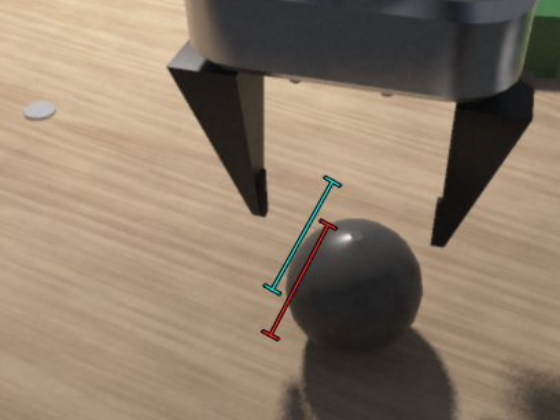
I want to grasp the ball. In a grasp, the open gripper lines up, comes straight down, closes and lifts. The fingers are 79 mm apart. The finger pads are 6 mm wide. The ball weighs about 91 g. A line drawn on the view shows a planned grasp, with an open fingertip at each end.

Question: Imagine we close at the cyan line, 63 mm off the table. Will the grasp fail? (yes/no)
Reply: yes
